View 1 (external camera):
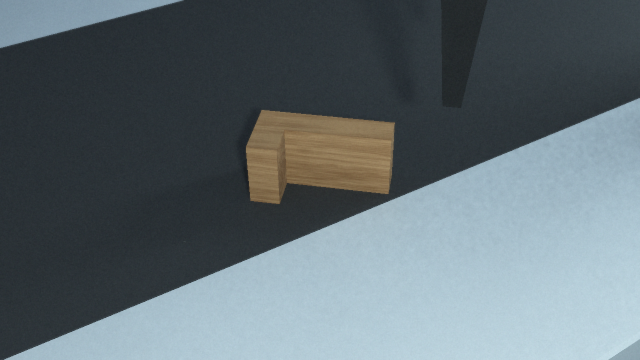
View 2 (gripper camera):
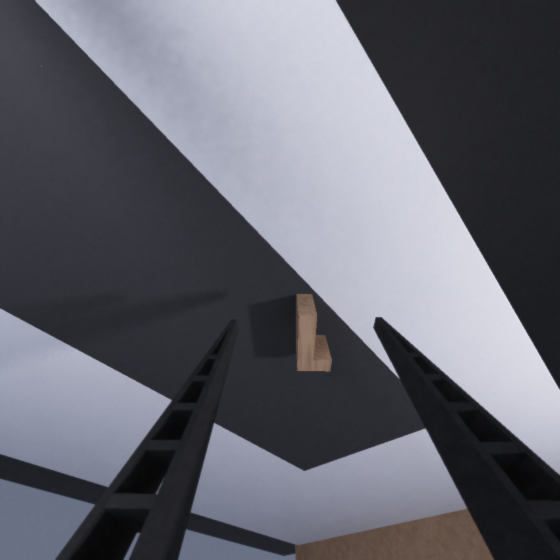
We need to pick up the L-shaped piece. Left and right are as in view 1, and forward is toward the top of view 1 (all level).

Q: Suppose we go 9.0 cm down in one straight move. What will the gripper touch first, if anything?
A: The table
